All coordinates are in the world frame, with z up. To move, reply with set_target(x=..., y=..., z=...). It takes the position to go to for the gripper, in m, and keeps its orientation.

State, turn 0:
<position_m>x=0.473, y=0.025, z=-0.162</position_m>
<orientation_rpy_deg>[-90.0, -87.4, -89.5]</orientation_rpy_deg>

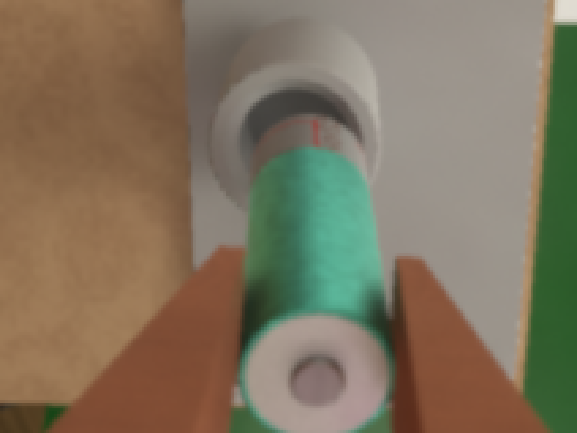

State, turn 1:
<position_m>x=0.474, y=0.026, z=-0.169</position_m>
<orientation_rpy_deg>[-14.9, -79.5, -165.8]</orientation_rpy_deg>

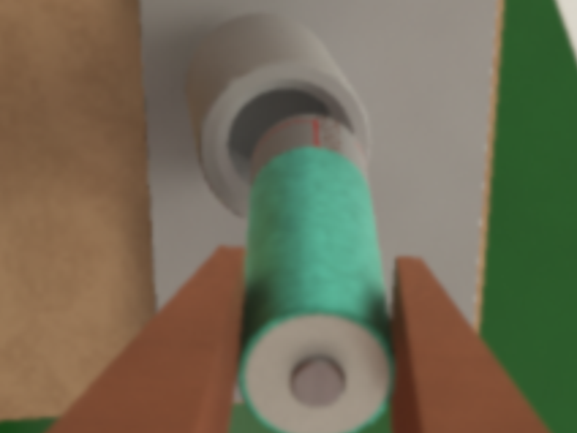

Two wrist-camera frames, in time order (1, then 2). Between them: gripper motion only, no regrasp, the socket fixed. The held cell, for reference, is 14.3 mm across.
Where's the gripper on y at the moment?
0.026

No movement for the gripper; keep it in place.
set_target(x=0.474, y=0.026, z=-0.169)

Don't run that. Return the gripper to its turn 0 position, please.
set_target(x=0.473, y=0.025, z=-0.162)
